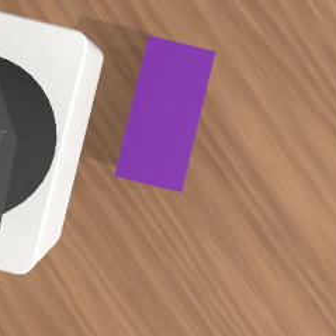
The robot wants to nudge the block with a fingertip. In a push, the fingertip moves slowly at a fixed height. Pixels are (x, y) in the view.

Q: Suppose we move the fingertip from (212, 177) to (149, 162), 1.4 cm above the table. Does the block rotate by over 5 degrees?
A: Yes.
